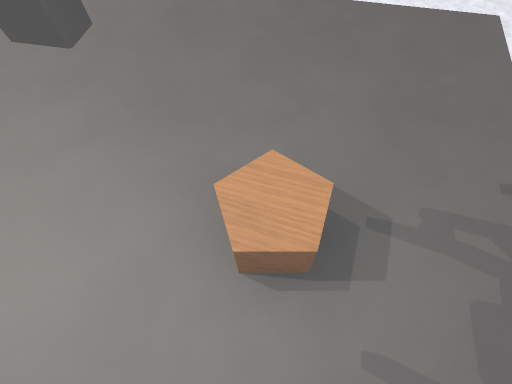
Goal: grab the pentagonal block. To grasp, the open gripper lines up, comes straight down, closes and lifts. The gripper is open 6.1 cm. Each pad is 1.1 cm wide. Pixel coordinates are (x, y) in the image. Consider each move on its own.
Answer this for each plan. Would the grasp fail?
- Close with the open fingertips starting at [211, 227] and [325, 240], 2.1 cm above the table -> No
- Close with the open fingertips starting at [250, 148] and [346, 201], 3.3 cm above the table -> No
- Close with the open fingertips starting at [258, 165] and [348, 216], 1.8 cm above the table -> No
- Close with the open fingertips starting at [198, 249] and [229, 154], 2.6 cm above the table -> Yes
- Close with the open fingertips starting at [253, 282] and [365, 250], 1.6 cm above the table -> Yes
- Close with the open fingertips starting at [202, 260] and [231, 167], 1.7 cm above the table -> Yes
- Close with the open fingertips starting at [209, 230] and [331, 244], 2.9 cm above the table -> No
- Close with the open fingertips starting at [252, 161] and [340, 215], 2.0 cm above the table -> No
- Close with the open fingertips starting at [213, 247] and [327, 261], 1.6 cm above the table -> No
